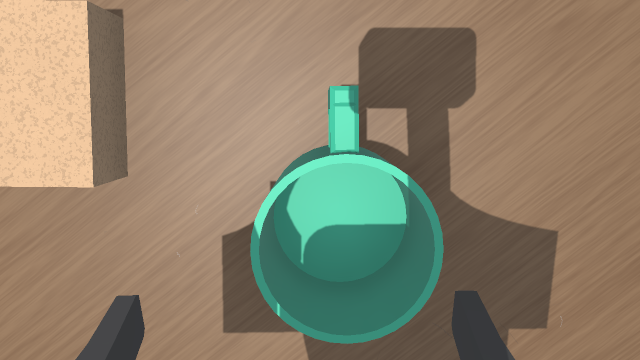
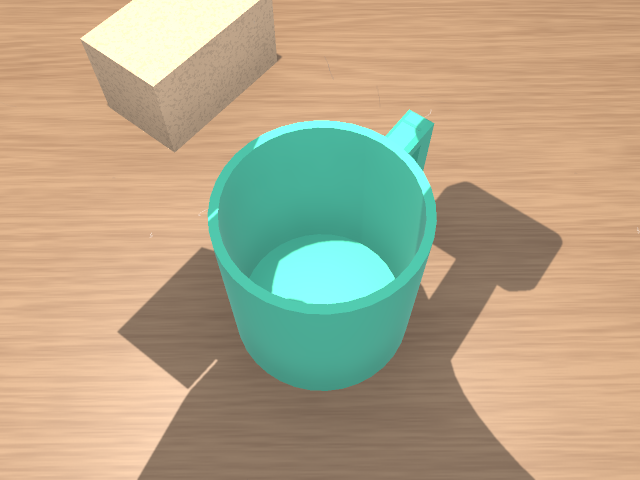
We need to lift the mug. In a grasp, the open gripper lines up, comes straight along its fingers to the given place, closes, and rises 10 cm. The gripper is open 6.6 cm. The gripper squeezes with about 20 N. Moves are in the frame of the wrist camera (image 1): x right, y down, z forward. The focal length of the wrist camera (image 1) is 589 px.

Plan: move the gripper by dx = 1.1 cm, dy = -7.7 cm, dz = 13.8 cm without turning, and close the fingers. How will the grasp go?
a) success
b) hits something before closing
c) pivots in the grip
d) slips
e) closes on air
a

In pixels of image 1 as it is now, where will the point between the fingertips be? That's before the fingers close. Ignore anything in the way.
(334, 69)

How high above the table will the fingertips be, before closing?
4.9 cm
